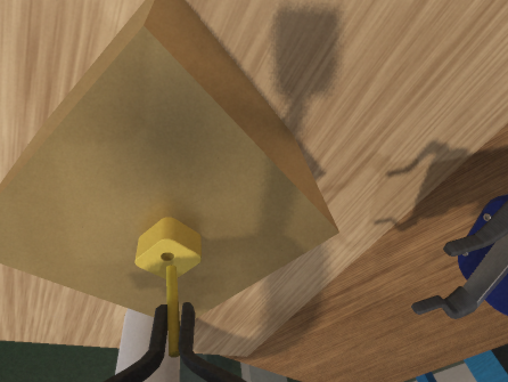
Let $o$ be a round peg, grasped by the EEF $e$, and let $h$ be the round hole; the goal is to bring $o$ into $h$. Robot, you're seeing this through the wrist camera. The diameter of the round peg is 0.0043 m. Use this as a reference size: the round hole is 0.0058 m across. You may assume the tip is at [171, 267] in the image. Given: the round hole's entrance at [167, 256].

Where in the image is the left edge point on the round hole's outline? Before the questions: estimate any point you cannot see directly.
[160, 256]

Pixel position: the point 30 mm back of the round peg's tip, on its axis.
[174, 332]

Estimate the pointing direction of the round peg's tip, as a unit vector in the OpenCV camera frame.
[-0.23, -0.72, 0.66]

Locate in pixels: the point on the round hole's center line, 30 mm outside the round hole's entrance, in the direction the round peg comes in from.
[163, 318]

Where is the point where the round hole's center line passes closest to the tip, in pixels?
[167, 266]

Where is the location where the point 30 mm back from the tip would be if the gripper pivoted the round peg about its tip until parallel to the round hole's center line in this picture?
[167, 332]

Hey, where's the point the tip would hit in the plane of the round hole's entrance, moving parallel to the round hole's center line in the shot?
[171, 257]

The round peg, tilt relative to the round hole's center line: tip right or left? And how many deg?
Left, 4°

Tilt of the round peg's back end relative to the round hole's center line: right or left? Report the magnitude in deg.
Right, 4°

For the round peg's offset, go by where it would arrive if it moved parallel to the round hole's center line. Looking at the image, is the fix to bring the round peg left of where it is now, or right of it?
The fix is to bring it left.

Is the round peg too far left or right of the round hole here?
right

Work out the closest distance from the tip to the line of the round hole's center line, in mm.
1.8 mm
